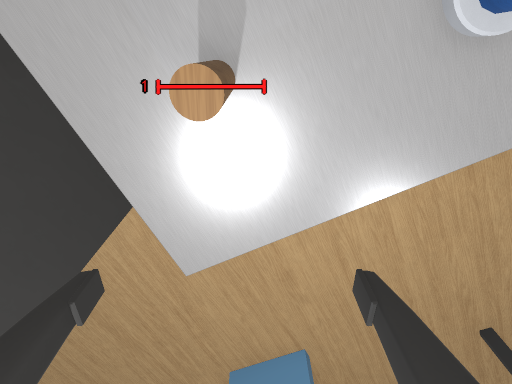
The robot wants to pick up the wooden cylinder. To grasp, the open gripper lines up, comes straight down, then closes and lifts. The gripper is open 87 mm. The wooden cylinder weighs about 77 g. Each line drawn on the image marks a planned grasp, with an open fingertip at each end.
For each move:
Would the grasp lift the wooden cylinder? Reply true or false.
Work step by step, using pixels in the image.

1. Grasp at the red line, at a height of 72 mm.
Open fingertips: [158, 86] and [264, 86]
Way in: clear.
The fingers overlap it by 42 mm from their tips.
Width at the pads: 38 mm
Once gripped, the pads press on it head-on.
Weight: about 77 g
Center of mass: [209, 85], 0 mm horizontally from the middle of where it's gripped
The pads can hold that.
Answer: true
